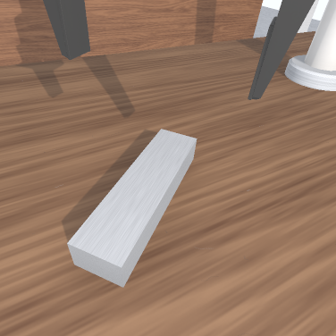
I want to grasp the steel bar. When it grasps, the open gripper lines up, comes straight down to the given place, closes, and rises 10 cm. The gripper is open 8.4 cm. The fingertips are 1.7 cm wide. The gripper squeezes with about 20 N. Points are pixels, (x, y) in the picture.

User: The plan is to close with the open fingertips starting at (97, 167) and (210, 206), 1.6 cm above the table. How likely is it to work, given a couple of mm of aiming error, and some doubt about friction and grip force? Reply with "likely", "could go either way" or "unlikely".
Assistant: likely
